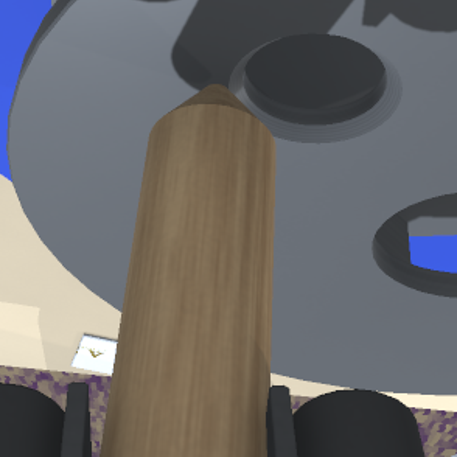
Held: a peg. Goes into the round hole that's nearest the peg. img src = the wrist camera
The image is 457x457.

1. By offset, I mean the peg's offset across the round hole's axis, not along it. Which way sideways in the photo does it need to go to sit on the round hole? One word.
right

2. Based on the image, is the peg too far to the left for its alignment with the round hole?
Yes

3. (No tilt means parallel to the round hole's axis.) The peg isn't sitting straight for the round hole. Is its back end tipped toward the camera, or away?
Toward
